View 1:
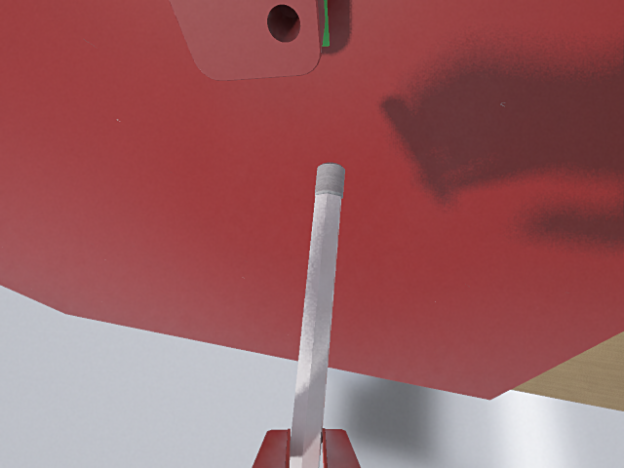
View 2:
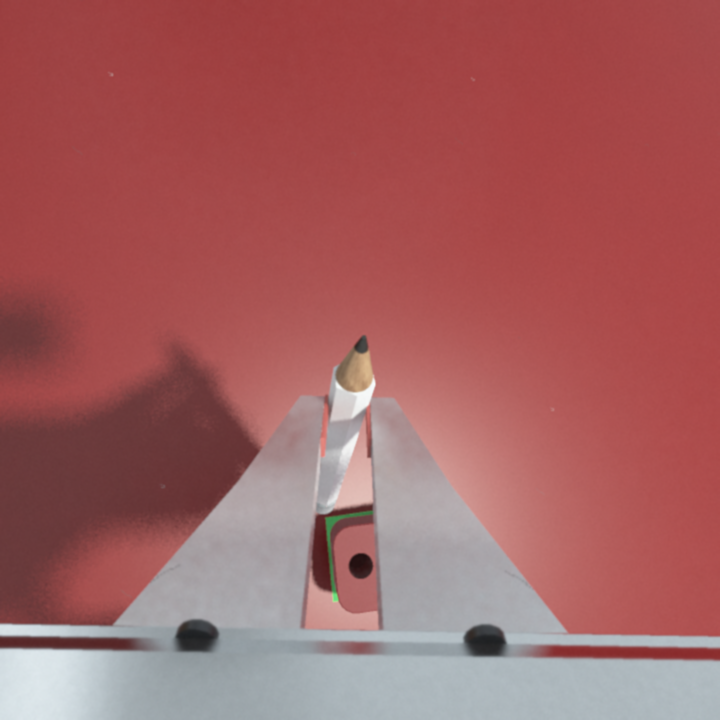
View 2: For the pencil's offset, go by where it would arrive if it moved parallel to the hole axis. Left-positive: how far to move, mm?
-20.6 mm
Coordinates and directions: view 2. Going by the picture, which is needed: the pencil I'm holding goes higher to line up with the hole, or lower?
lower
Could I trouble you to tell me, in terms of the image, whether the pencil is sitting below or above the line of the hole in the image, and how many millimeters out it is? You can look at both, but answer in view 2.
Above, 34.8 mm
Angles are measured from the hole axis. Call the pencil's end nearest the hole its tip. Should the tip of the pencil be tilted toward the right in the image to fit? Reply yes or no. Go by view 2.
yes
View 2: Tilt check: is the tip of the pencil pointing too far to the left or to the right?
left
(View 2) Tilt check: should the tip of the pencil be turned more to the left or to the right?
right
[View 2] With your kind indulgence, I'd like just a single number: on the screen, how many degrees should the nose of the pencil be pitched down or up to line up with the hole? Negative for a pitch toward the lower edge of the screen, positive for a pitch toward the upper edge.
+21.6°
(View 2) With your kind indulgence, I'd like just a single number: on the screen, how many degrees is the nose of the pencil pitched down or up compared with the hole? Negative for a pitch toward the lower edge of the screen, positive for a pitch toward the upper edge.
-21.6°
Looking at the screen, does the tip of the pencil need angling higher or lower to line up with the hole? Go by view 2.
Higher
